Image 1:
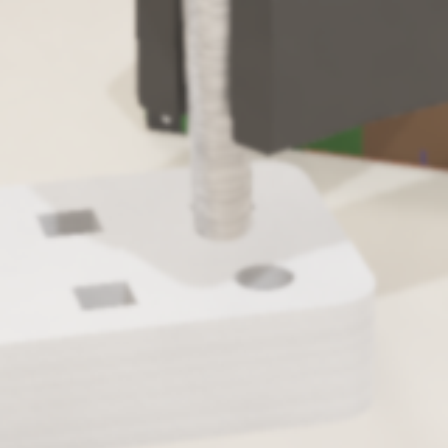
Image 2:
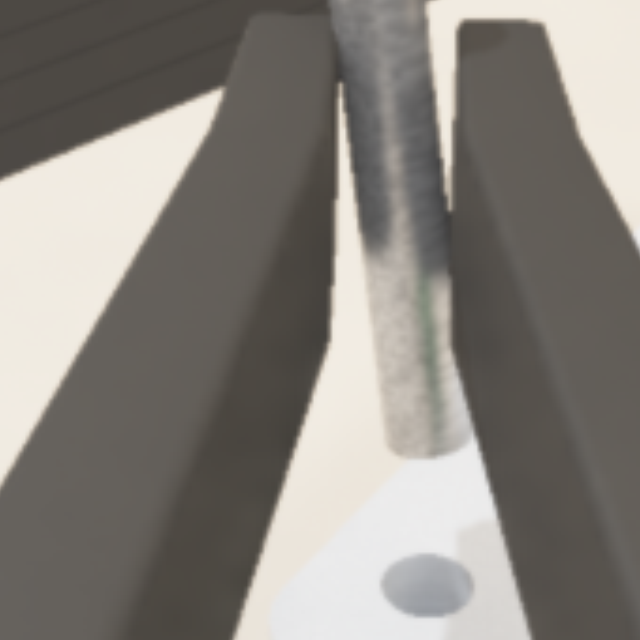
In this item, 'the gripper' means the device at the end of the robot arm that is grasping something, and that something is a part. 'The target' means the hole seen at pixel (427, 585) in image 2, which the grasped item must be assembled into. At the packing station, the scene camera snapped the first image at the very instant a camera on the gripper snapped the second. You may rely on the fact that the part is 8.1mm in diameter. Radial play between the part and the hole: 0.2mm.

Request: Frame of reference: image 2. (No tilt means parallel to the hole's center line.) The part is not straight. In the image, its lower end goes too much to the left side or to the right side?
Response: right
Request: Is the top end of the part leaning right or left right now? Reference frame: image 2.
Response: Left
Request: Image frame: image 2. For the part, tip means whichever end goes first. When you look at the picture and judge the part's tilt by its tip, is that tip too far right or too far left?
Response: The tip is too far right.
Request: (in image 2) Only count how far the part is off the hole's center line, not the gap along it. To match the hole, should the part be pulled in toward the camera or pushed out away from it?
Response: Pulled in
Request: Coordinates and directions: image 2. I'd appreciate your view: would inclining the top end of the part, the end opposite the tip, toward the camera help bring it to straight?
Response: Yes
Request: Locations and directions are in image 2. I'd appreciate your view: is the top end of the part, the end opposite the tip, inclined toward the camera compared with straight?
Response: No
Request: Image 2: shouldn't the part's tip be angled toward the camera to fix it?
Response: no
